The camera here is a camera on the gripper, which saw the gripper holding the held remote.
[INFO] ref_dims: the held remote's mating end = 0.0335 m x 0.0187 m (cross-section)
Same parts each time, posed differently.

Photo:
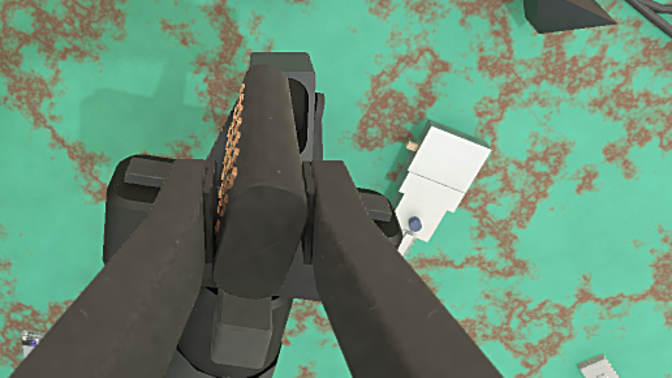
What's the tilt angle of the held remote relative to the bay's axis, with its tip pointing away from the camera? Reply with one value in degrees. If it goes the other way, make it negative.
0
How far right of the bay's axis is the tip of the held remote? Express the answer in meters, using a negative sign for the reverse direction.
-0.0087
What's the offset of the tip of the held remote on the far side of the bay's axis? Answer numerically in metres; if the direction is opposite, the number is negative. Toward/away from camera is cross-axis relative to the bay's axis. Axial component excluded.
-0.0083
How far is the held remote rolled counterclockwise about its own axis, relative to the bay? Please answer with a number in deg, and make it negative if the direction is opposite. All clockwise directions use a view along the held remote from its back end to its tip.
-16
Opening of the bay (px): (281, 120)

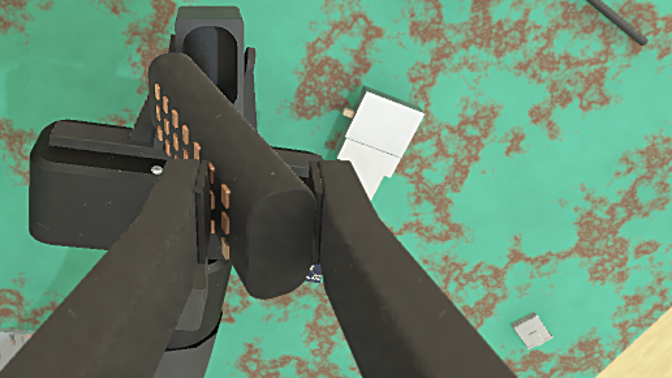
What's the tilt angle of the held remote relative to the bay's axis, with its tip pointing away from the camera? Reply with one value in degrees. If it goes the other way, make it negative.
-3
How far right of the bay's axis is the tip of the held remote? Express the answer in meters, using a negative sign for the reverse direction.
-0.0148
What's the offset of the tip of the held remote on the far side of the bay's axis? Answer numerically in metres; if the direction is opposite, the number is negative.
0.0077
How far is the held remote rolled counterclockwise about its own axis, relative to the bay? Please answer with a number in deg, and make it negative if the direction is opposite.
1
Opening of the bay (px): (210, 71)
